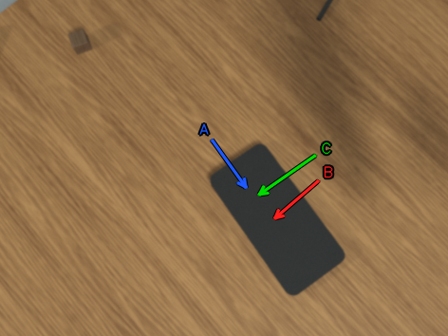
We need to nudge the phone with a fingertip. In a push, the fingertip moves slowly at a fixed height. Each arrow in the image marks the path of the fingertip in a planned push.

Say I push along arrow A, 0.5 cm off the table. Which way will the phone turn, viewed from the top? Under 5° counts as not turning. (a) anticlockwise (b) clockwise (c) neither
c
